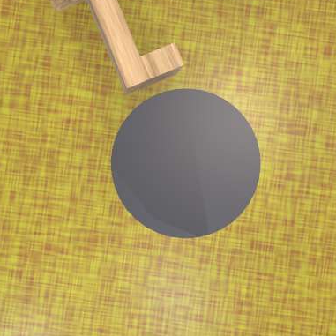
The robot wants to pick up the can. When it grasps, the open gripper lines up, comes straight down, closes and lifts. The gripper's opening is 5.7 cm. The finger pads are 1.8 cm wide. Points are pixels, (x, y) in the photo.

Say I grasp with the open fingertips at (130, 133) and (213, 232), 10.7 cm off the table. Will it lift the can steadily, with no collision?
No
